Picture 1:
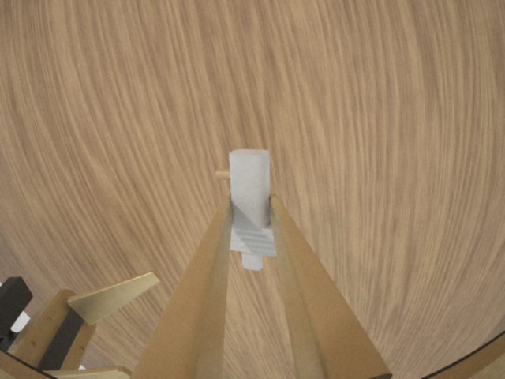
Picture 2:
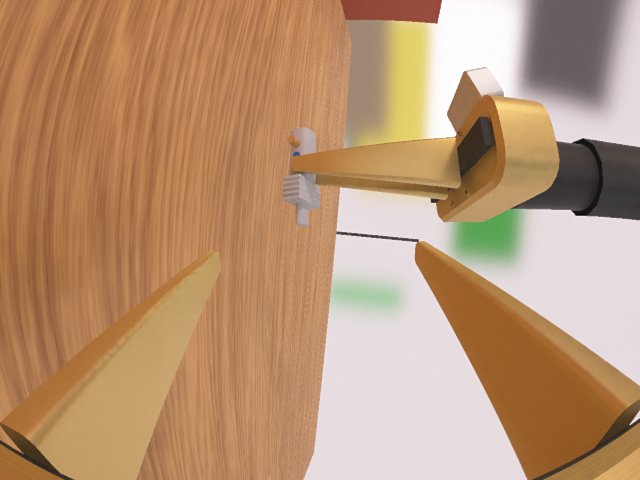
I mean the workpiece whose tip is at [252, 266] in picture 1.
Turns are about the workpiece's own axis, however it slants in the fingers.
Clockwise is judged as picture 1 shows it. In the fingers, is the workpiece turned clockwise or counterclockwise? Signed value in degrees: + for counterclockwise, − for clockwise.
-19

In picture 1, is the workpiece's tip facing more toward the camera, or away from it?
away

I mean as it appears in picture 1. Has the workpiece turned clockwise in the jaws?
yes

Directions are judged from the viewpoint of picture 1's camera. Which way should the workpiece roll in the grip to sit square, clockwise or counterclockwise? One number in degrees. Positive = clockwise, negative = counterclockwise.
-19
